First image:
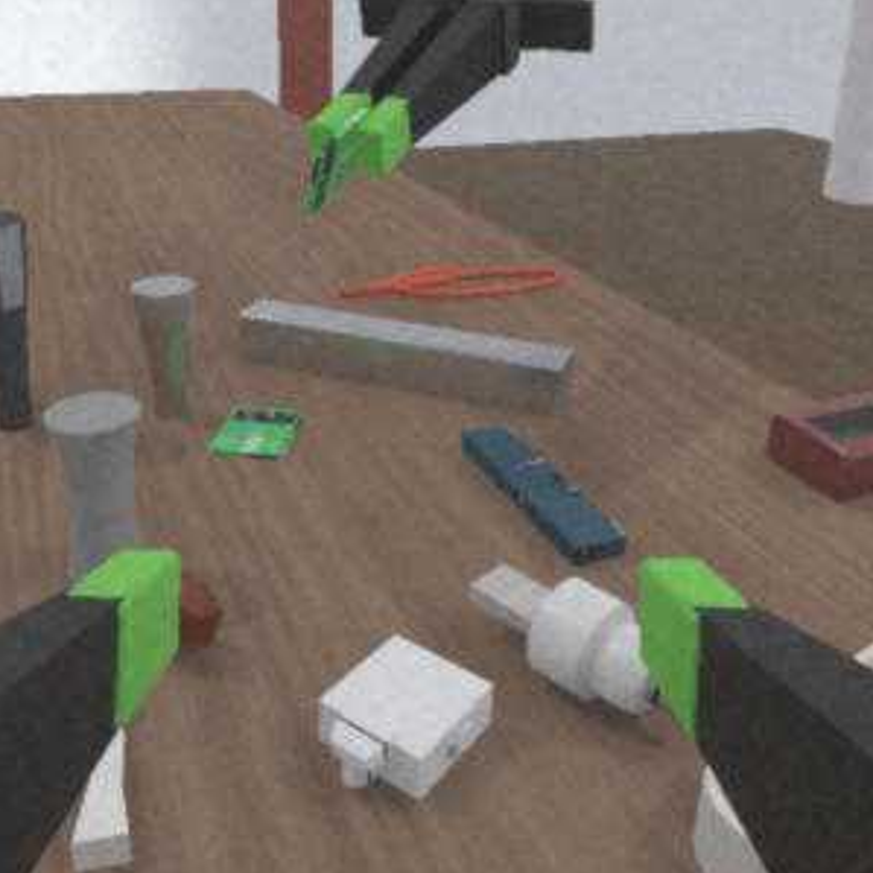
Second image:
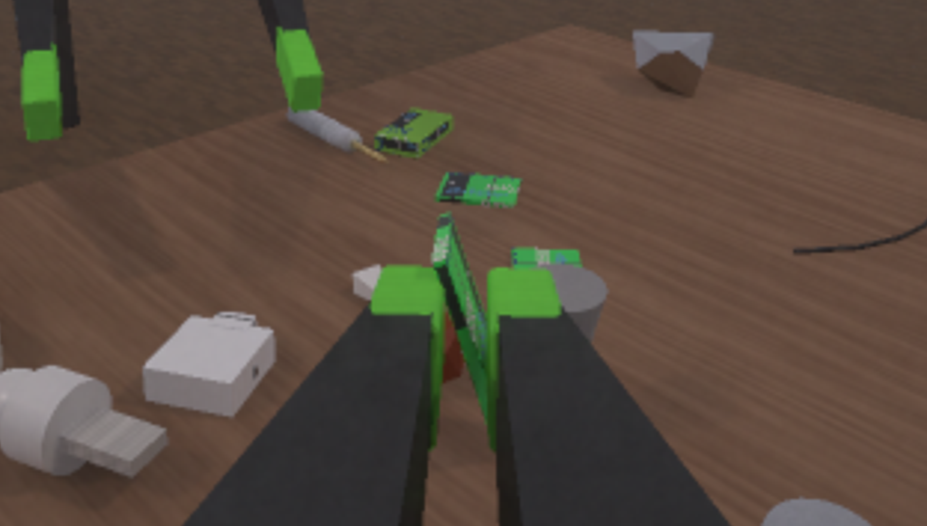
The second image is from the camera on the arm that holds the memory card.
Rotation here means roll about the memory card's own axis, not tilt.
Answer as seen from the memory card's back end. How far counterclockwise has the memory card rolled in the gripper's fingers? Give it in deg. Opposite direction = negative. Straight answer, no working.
20
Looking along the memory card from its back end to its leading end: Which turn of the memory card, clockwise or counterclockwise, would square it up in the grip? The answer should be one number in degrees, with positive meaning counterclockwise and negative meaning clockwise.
-20
